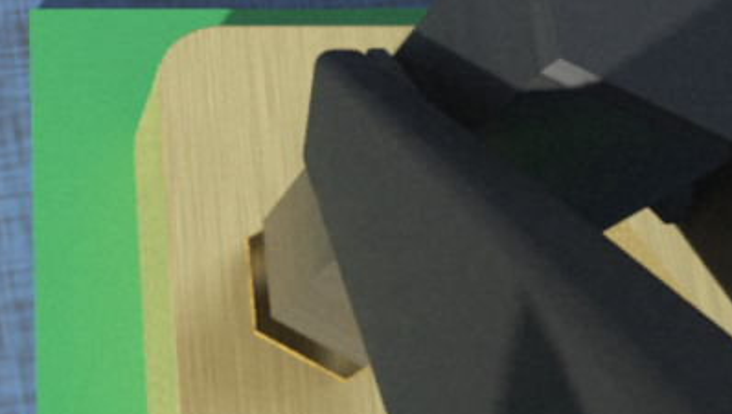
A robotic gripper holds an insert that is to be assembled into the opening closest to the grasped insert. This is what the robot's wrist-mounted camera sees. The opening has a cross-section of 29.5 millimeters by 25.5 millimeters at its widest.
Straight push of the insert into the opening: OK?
Yes. It's lined up and straight, so push it straight in.
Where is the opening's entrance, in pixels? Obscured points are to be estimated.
(335, 282)
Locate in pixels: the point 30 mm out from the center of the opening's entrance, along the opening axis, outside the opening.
(398, 229)
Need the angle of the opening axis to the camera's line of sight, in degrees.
21°
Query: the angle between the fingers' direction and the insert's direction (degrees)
47°
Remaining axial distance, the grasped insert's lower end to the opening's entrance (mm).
7.8 mm
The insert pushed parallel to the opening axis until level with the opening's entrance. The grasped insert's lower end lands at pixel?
(335, 282)
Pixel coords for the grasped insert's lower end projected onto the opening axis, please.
(349, 270)
